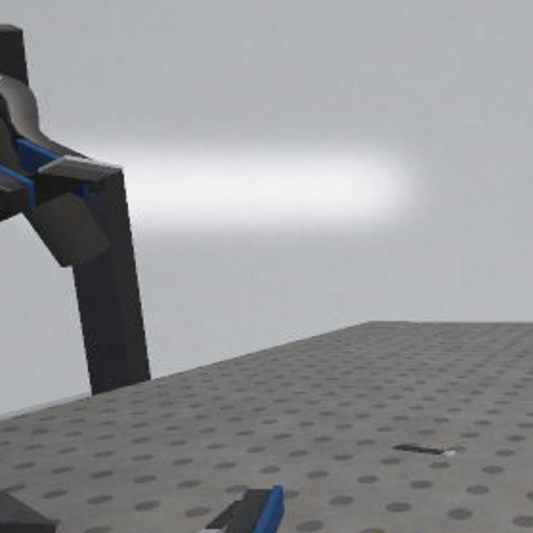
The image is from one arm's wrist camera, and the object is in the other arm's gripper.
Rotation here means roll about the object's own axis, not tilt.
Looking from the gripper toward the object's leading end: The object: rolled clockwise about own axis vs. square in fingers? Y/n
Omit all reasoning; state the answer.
No
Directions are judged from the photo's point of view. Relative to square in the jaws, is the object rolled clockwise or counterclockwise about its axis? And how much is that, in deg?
18.8° clockwise
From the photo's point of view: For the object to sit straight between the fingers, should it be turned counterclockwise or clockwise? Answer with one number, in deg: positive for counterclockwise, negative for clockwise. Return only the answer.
18.8
